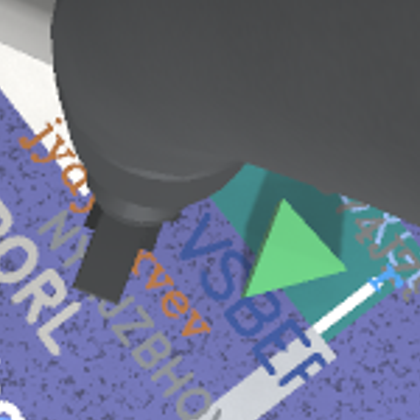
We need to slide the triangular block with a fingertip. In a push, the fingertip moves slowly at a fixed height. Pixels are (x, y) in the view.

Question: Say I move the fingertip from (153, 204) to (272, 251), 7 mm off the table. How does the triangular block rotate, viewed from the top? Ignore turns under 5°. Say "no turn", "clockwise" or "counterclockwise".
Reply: no turn
